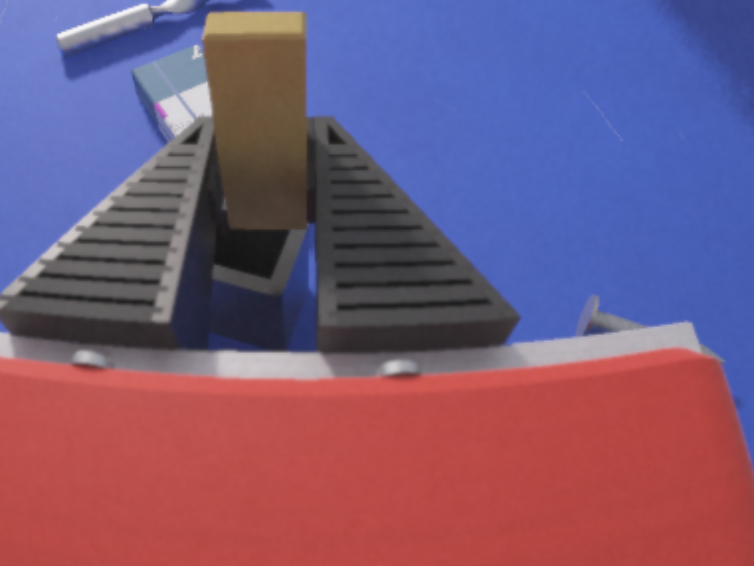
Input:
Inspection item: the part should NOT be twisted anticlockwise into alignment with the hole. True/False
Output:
True
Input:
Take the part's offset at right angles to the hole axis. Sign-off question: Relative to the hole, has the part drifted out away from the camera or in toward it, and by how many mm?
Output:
In toward the camera, 2 mm
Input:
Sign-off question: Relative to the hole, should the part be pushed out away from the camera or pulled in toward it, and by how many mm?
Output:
Out away from the camera, 2 mm
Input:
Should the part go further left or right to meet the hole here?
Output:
left
